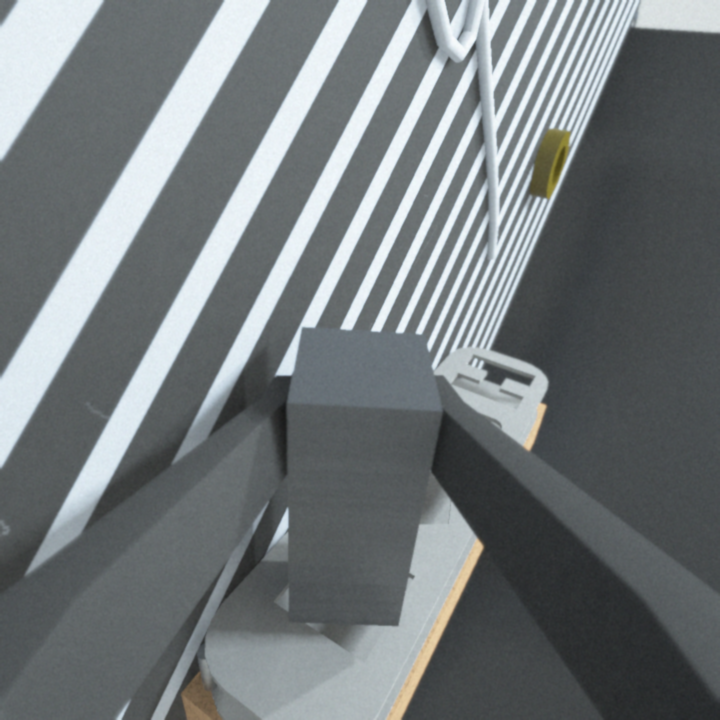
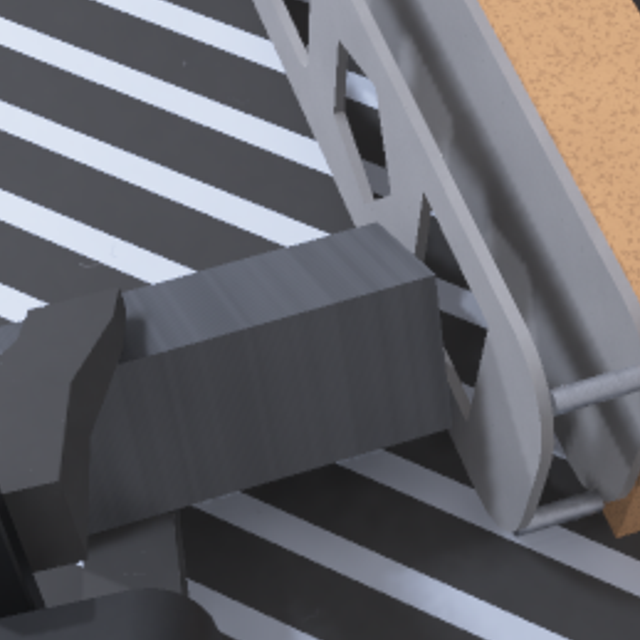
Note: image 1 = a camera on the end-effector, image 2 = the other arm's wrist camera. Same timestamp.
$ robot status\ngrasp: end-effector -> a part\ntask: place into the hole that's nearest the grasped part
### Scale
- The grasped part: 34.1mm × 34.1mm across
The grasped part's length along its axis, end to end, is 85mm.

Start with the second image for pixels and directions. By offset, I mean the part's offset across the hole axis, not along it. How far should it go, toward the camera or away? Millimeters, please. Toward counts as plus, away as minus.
+0.7 mm
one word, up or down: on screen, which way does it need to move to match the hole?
up
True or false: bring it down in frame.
False
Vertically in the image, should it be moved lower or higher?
Higher
